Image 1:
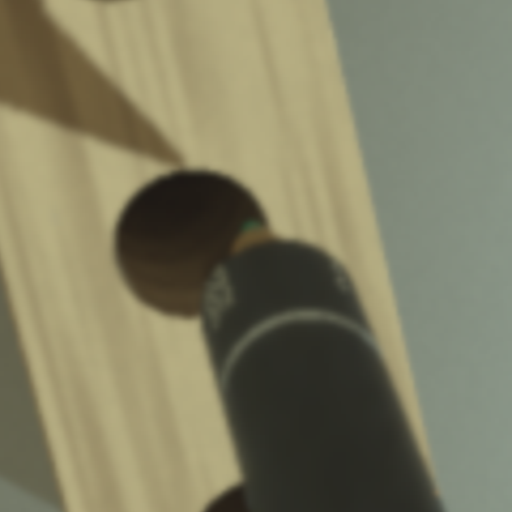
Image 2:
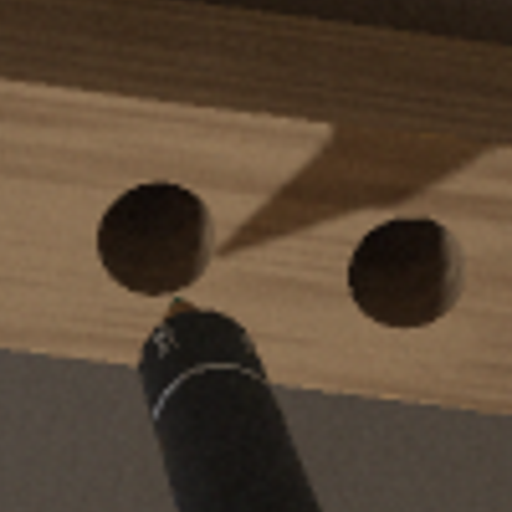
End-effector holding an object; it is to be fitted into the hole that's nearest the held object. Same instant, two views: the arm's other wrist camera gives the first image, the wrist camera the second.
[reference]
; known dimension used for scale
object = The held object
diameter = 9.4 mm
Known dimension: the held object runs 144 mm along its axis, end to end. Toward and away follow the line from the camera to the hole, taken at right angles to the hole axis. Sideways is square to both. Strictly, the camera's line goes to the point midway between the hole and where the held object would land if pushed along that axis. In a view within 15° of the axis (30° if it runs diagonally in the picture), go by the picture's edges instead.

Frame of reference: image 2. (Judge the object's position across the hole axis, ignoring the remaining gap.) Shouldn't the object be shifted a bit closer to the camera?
Yes
